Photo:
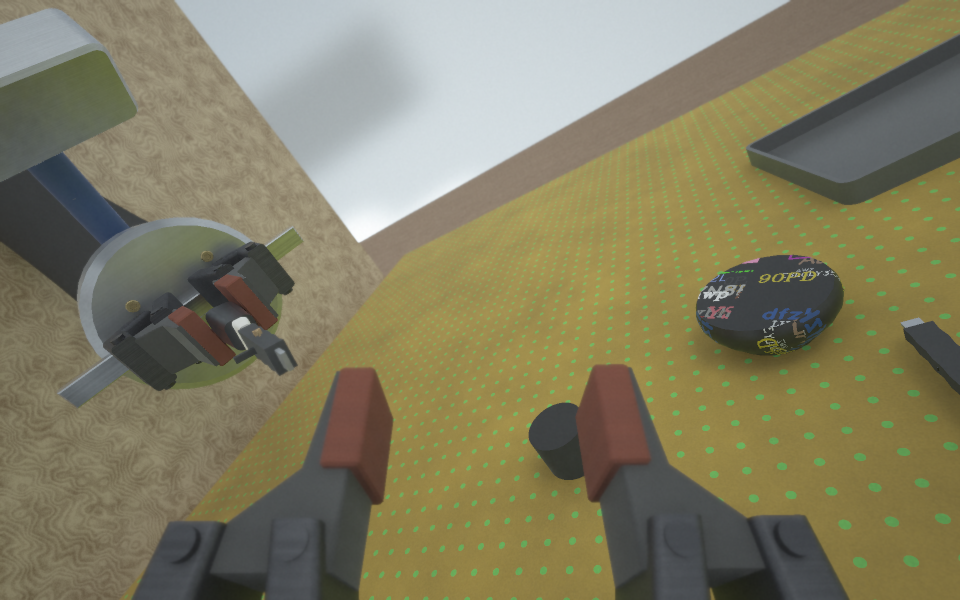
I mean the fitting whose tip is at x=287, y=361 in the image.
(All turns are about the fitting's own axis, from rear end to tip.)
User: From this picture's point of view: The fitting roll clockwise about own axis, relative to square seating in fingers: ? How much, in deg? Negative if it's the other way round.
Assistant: 12
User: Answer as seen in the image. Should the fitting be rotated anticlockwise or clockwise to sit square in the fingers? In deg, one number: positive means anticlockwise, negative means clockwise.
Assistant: 12
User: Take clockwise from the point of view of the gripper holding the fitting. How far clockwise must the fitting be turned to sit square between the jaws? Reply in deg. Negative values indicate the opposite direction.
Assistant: 12
